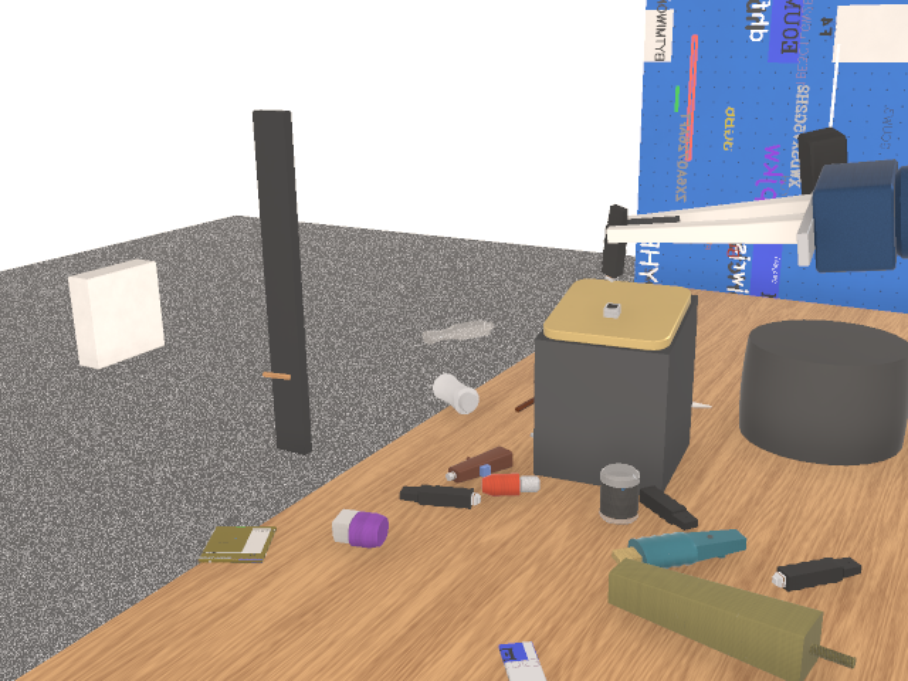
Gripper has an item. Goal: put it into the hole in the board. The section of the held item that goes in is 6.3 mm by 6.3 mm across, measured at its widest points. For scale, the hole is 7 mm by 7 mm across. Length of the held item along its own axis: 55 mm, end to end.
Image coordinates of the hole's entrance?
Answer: (612, 306)

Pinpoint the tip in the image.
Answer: (611, 280)

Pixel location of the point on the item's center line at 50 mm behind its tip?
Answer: (618, 214)

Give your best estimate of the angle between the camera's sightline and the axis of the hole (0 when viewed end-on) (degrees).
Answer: 65°

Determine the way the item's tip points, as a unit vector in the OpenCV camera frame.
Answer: [0.00, 0.83, 0.56]

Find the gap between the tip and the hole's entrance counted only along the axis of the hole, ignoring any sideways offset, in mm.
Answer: 20.3 mm

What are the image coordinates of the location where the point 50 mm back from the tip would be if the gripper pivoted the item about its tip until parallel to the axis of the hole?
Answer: (610, 210)

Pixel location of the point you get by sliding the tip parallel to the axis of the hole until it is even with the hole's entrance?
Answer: (611, 307)

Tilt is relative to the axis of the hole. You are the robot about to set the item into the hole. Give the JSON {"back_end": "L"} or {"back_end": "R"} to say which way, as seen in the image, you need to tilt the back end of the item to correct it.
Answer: {"back_end": "L"}

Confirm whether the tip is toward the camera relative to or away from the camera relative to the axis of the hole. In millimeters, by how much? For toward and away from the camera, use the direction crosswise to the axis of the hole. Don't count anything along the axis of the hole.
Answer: Can't tell exactly from this view: somewhere between 4.0 mm toward and 6.0 mm away. A closer look or another angle would help.

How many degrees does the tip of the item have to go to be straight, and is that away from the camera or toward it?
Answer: 6°, toward the camera

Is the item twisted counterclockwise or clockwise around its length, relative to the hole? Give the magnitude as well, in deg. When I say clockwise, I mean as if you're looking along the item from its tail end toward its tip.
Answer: Hard to tell from this view: somewhere between 78° clockwise and 7° clockwise. I'd look again from closer, or from another side.

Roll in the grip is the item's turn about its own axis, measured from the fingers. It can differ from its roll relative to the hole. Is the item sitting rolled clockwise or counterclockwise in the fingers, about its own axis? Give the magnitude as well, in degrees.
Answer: Can't tell exactly from this view: somewhere between 60° clockwise and 10° counterclockwise. A closer look or another angle would help.

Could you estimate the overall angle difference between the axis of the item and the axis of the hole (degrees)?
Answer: 8°
